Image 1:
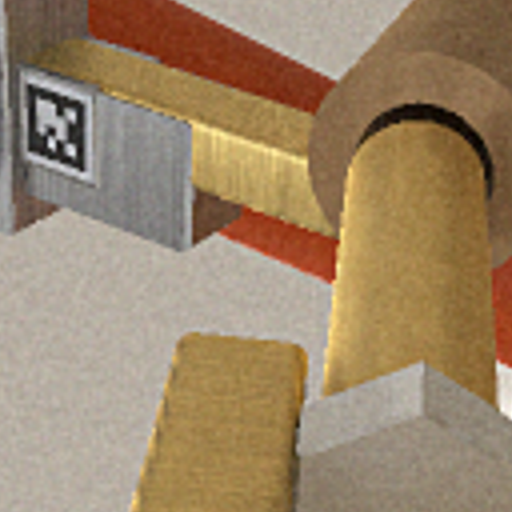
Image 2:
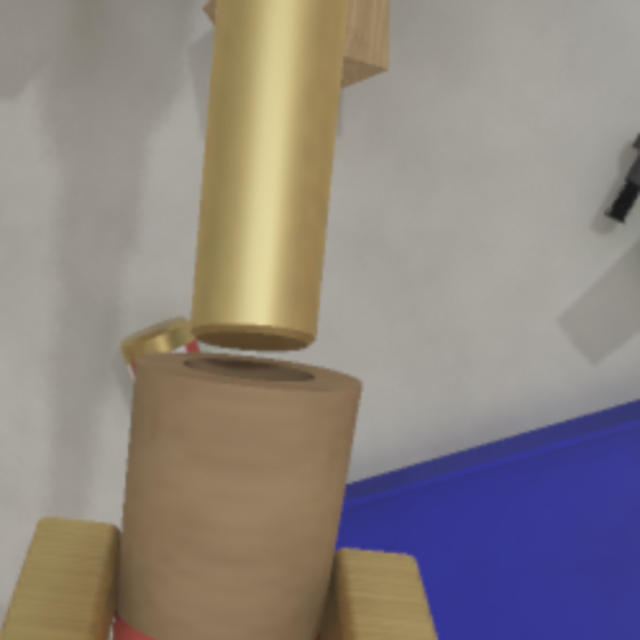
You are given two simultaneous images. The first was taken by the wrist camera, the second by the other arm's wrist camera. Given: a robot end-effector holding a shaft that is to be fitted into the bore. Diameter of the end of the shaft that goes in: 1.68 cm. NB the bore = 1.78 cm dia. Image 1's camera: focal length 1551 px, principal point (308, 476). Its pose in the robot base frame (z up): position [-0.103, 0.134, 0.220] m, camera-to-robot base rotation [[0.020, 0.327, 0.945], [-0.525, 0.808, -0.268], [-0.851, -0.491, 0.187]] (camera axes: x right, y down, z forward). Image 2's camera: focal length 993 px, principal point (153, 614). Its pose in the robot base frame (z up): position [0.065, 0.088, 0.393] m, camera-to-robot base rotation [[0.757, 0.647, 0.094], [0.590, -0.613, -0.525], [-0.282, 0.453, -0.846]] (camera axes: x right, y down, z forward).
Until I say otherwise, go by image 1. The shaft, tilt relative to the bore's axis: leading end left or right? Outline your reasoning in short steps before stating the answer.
Leading end at (415, 184)
50 mm back along its center line: (409, 400)
If it were straight, that would be at (273, 388)
The difference has a component of 132.7 px right
At about 10.08 px/mm, that's 132.7 / 10.08 = 13.2 mm
Its rear end leans asin(13.2 / 50) = 15° that way, so its leading end points left
=> Left
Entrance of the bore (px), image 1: (423, 172)
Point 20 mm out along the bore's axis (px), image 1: (375, 241)
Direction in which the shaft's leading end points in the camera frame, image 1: [0.07, -0.57, 0.82]
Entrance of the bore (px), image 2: (248, 369)
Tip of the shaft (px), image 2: (252, 342)
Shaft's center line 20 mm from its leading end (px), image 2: (265, 185)
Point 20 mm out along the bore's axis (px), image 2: (269, 209)
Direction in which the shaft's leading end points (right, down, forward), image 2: [-0.08, 0.99, 0.11]
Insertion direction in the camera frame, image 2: [-0.09, 0.92, 0.37]
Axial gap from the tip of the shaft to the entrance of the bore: 3.6 mm
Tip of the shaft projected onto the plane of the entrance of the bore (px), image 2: (248, 369)
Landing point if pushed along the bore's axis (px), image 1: (423, 172)
